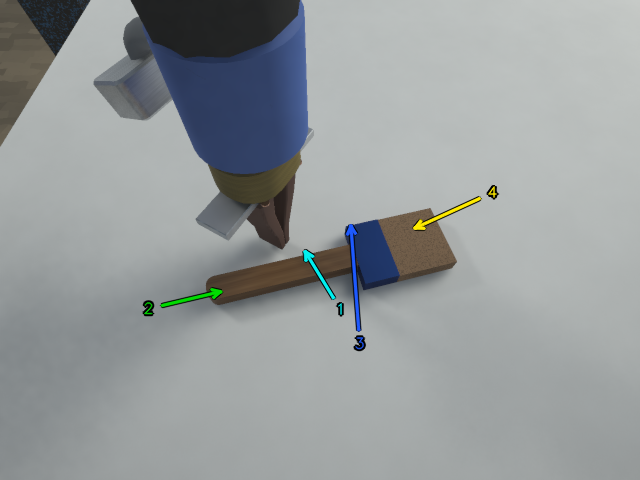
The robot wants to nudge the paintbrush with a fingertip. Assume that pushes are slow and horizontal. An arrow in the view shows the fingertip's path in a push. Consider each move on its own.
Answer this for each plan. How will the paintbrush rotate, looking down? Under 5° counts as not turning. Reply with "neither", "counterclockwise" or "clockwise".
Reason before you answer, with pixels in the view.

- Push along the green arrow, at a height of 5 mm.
Center of mass: [354, 257]
Path: [162, 305] to [220, 291]
Looking along the push, its line passes 1 mm right of the center of mass.
That leaves almost no lever to turn it.
Answer: neither

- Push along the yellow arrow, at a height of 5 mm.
Center of mass: [354, 257]
Path: [479, 198] to [415, 227]
Looking along the push, its line passes 2 mm right of the center of mass.
That leaves almost no lever to turn it.
Answer: neither
